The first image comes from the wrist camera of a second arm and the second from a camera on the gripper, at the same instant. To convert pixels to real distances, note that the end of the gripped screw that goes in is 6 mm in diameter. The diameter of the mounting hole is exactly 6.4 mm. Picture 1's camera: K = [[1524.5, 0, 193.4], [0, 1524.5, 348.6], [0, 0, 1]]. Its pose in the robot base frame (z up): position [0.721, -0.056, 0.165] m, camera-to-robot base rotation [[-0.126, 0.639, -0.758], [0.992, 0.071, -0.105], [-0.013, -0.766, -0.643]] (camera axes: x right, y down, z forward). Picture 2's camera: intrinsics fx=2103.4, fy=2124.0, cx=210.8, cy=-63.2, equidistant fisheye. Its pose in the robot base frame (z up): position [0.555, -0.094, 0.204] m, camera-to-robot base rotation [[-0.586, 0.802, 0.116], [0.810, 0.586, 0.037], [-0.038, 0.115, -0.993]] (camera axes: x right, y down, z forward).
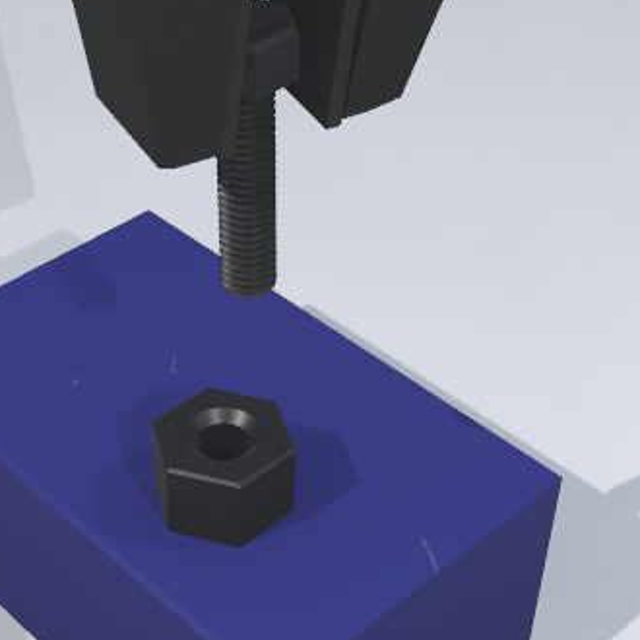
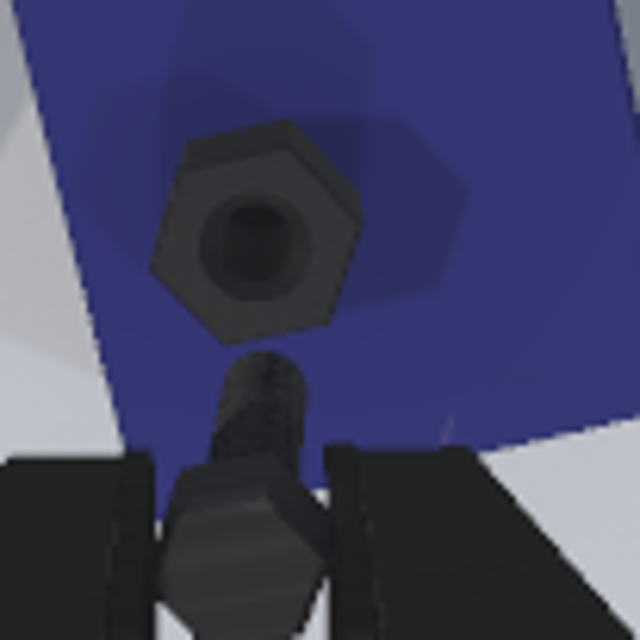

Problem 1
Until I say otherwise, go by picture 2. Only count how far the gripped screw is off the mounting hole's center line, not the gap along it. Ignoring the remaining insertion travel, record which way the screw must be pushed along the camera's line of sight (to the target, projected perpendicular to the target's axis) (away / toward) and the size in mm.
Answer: Toward, 3.5 mm

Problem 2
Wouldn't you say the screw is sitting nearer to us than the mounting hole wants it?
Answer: No

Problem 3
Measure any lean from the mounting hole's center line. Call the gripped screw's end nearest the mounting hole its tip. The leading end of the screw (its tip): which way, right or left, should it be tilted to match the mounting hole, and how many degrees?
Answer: Left, 1.9°

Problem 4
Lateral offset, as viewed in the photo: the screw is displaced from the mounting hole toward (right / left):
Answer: Right
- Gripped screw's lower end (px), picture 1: (248, 281)
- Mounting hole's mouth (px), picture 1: (223, 433)
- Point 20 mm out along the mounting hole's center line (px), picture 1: (223, 298)
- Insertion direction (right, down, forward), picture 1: [0.01, 0.77, 0.64]
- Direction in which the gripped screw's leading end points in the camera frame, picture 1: [0.04, 0.75, 0.66]
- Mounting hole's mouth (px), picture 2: (255, 247)
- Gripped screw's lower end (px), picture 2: (264, 390)
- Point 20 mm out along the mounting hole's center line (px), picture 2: (250, 321)
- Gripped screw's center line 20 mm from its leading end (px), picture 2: (248, 500)
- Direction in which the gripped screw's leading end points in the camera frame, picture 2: [0.07, -0.12, 0.99]
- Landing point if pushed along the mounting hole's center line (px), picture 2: (269, 291)
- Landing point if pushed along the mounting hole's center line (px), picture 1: (246, 449)

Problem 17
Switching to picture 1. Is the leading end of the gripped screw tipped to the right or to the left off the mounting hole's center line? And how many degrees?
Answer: 1.6° right

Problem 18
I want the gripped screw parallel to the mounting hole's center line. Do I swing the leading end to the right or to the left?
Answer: Left
